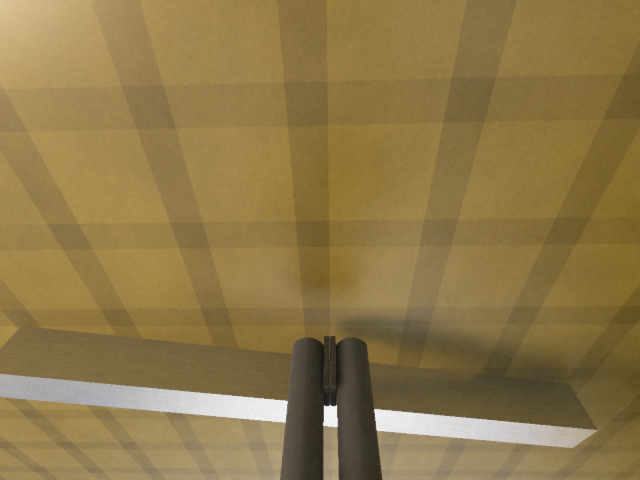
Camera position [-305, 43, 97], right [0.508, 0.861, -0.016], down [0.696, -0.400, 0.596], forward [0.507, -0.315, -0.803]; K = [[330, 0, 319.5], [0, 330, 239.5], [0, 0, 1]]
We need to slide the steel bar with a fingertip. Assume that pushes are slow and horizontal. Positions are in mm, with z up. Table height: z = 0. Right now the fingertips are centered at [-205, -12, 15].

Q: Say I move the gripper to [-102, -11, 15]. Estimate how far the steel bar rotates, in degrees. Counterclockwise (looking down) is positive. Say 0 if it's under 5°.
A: -19
